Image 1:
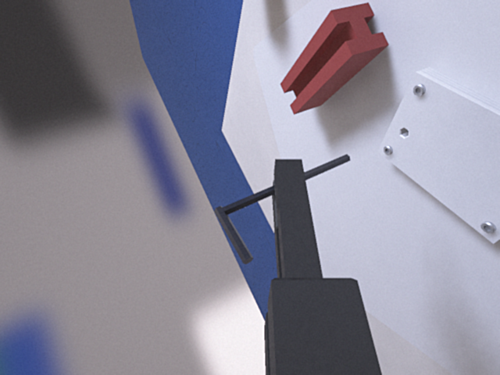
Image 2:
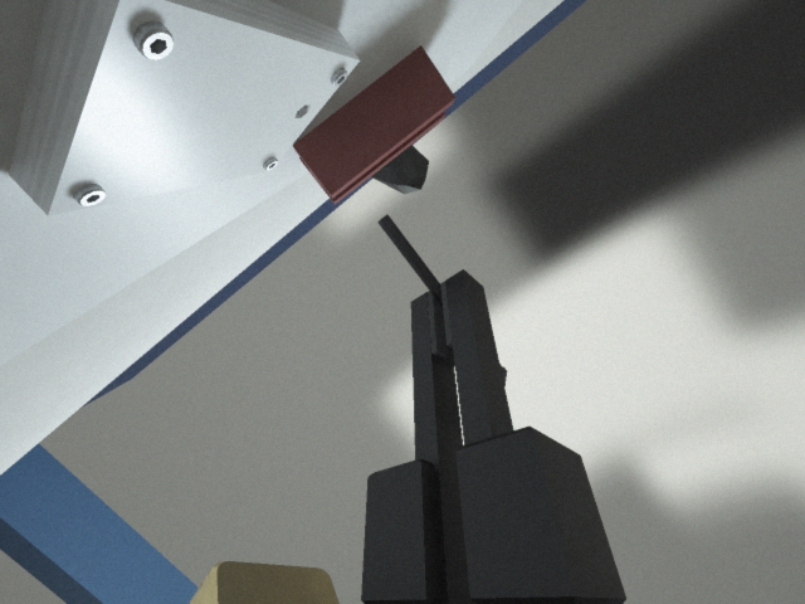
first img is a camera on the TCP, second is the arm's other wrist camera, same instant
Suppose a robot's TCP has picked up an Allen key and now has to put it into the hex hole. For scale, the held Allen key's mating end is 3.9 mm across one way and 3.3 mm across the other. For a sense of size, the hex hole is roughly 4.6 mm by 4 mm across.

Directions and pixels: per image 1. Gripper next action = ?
It's lined up and straight, so push it straight in.

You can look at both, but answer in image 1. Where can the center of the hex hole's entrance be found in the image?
[404, 132]

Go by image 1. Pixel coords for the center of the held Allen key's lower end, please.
[347, 157]

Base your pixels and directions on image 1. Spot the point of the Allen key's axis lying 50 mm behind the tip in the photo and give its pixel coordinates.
[248, 201]

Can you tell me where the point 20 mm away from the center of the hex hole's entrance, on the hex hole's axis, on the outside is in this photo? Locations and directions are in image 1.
[373, 146]

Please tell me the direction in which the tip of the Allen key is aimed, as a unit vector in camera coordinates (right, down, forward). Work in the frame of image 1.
[0.88, -0.37, 0.31]

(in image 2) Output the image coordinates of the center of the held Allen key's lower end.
[382, 217]

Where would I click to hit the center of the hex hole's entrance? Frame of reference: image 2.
[302, 111]

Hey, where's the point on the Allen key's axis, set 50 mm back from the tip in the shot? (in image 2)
[480, 347]

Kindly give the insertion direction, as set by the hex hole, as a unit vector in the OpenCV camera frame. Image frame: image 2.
[-0.61, -0.77, -0.17]

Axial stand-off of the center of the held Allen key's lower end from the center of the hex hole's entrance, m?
0.0357 m

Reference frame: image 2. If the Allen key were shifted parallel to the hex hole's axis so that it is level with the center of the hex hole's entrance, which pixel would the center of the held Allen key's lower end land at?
[302, 111]

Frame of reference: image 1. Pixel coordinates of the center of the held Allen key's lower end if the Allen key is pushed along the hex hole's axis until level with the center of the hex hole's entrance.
[404, 133]

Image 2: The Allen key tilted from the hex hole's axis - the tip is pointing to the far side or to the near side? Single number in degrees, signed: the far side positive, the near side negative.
0
